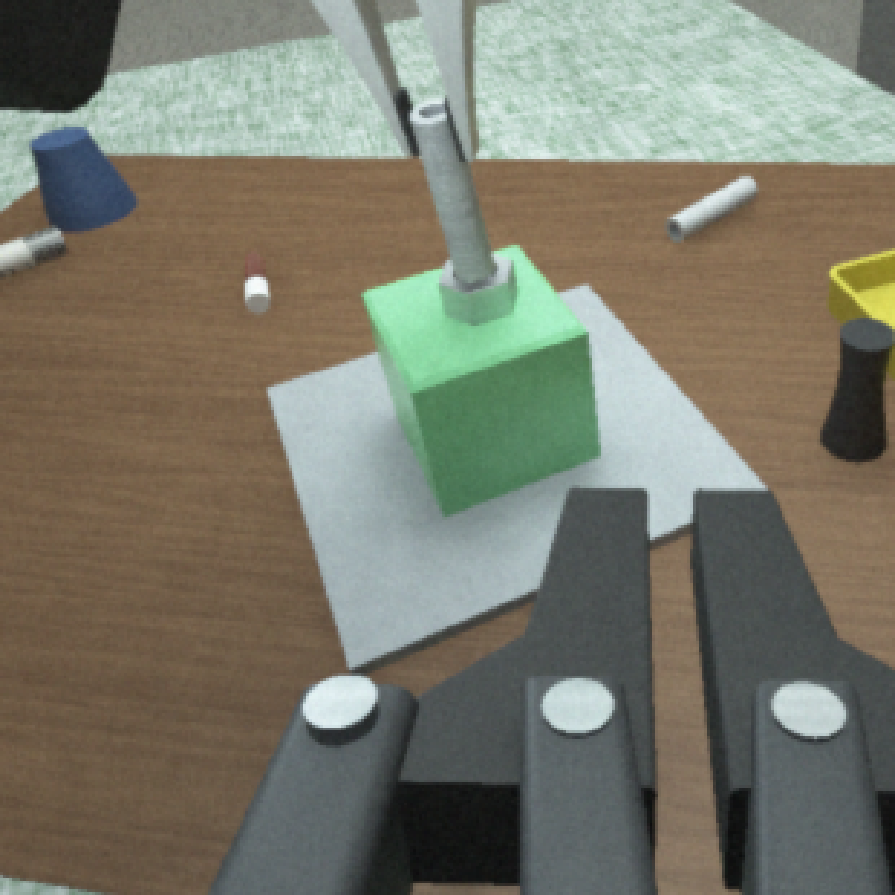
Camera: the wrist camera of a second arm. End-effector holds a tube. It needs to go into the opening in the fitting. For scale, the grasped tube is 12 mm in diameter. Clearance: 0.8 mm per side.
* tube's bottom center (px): (475, 269)
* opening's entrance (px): (475, 270)
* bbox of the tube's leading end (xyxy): [455, 257, 495, 282]
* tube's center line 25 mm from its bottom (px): (455, 198)
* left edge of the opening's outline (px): (453, 274)
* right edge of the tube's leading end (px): (495, 265)
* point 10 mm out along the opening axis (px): (470, 241)
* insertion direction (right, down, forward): [0.07, 0.78, 0.62]
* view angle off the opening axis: 58 degrees
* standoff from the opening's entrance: 2.9 mm
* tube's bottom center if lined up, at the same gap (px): (474, 262)
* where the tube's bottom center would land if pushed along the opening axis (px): (476, 277)
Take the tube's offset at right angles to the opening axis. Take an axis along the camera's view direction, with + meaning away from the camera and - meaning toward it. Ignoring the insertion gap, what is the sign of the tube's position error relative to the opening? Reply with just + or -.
-
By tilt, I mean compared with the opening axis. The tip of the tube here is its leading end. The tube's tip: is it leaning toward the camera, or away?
away
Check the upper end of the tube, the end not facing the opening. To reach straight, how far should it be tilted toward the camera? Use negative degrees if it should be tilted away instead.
-5°
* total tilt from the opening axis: 6 degrees
